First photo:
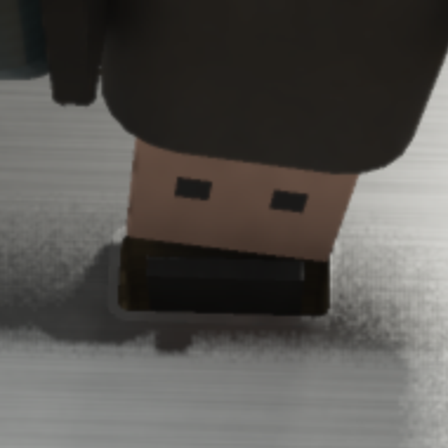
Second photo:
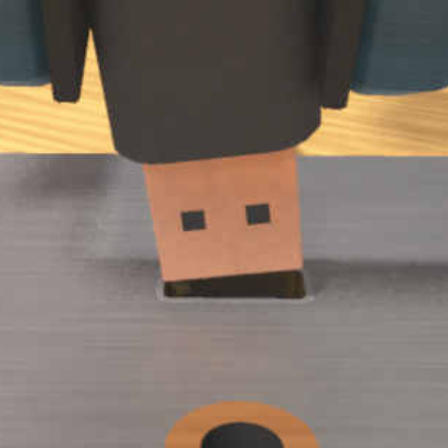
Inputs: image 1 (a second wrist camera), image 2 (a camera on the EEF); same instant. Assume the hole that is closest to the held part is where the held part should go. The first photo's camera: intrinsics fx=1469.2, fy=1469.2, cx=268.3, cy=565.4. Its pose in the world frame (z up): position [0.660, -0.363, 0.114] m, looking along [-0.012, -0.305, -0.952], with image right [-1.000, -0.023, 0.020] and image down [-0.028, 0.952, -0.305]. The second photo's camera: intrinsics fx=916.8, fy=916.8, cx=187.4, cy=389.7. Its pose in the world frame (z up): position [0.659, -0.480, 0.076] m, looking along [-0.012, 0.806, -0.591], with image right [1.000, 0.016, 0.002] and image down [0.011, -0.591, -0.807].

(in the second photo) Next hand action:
Swing the held part's rear end 8° to the right and 3° away from the viewer, pivoting on its bottom. Shift the held part 2.0 mm away from the viewer. Then slide it straight in.
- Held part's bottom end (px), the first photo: (229, 218)
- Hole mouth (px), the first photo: (224, 275)
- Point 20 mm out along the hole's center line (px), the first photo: (221, 67)
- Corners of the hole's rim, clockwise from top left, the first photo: (121, 233), (330, 240), (329, 317), (117, 311)
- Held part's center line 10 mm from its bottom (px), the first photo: (254, 111)
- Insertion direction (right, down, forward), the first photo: [-0.02, 0.31, 0.95]
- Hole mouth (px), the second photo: (234, 284)
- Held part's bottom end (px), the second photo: (232, 263)
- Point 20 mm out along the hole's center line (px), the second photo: (242, 59)
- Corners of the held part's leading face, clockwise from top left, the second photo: (166, 256), (300, 243), (303, 270), (163, 283)
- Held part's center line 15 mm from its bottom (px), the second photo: (212, 95)
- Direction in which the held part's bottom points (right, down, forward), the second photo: [0.13, 0.77, 0.62]
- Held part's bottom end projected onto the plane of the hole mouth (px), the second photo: (231, 295)
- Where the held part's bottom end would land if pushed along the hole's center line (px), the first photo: (230, 246)
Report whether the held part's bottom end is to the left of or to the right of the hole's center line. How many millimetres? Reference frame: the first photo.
0.3 mm right
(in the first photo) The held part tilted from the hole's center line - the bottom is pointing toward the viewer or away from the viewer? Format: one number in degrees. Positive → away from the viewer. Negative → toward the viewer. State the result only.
-2
